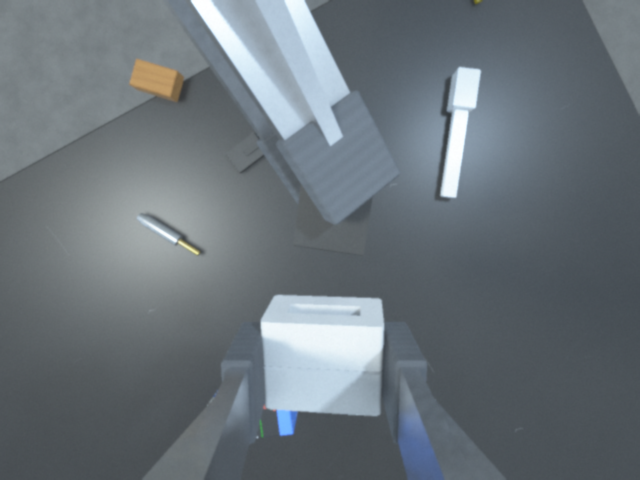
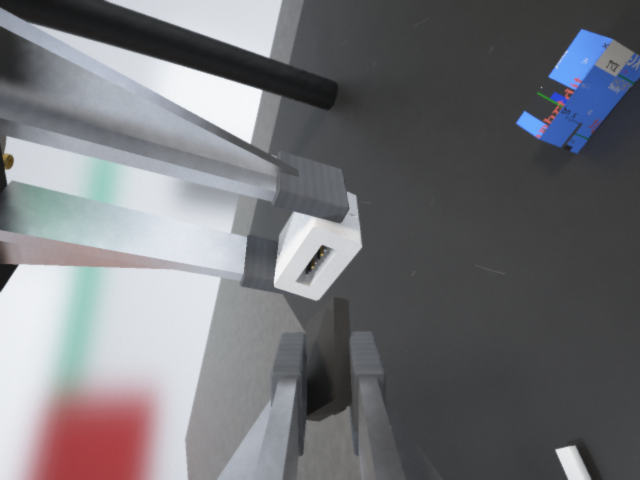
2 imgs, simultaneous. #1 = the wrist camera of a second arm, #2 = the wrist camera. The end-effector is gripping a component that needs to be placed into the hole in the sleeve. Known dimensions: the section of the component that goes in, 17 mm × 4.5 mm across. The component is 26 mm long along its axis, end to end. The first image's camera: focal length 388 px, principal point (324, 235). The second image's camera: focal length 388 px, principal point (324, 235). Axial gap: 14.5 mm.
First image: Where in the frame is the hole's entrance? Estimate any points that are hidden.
(324, 309)

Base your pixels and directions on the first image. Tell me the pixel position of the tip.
(328, 249)

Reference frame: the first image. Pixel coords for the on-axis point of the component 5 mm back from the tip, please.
(331, 229)

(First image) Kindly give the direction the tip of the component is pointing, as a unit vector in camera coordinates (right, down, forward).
[-0.13, 0.97, 0.20]

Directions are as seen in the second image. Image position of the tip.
(326, 311)

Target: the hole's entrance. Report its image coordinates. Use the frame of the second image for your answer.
(315, 266)

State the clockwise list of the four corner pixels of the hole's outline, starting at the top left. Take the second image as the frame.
(321, 244), (338, 250), (310, 286), (295, 281)

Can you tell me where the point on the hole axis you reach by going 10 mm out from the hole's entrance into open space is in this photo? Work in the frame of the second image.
(315, 293)

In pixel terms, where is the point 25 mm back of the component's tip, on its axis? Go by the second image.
(327, 407)

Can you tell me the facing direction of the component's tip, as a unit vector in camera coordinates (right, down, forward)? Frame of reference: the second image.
[-0.01, -0.78, 0.63]

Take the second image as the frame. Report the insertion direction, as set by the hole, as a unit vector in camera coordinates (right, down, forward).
[-0.01, -0.67, 0.74]

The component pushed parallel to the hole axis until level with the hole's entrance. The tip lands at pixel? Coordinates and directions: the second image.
(325, 272)

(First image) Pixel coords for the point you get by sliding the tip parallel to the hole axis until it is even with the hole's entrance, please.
(328, 303)

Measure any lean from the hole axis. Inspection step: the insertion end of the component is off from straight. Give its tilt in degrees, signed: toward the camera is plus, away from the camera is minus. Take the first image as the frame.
3°

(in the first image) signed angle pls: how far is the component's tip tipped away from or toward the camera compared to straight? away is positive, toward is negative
-3°

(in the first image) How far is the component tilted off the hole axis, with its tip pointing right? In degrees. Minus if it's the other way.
-8

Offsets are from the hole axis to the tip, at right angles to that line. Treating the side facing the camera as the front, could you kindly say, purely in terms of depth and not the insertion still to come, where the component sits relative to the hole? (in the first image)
Behind it

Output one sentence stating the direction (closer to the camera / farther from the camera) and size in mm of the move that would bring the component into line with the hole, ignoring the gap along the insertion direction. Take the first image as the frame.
Move it 4 mm closer to the camera.

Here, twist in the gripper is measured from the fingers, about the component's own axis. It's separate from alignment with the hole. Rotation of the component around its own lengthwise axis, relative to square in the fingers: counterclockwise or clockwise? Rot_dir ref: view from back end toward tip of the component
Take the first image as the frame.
clockwise

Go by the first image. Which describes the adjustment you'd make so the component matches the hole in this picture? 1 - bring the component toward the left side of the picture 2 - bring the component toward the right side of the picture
1

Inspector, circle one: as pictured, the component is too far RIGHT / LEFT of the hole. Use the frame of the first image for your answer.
Right
